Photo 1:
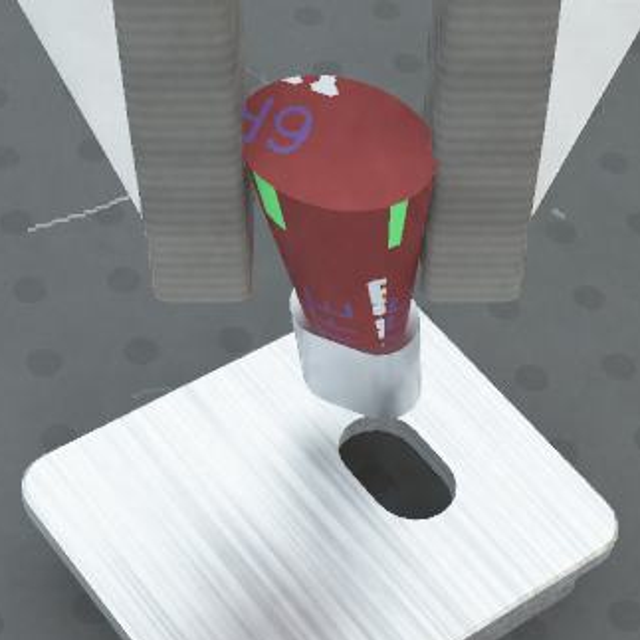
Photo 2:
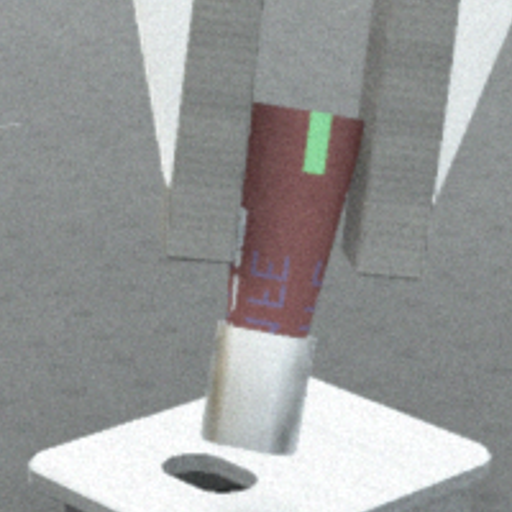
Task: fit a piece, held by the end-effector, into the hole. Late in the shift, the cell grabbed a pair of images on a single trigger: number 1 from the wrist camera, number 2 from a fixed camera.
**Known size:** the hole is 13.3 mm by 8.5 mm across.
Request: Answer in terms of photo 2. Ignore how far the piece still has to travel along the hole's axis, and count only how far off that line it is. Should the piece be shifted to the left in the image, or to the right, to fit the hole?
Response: It should be shifted to the left.

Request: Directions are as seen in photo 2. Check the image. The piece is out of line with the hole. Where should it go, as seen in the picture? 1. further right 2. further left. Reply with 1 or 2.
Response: 2

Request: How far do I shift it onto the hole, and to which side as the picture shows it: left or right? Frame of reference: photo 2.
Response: 4.5 mm to the left

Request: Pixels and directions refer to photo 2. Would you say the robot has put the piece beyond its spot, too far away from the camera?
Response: No

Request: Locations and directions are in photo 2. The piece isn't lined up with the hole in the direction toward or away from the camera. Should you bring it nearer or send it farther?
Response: Farther

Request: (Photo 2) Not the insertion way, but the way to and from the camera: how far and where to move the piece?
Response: 5.1 mm farther from the camera

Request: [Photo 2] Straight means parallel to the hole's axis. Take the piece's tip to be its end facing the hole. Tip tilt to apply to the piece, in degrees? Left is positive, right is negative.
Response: -8°

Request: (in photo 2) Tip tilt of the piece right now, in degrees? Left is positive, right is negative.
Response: +8°

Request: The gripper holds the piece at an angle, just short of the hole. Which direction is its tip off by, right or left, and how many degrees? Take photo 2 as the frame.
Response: Left, 8 degrees

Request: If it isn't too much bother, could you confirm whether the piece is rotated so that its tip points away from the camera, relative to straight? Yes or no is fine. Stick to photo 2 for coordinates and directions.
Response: No

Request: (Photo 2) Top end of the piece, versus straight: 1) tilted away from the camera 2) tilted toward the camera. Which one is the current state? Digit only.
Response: 1
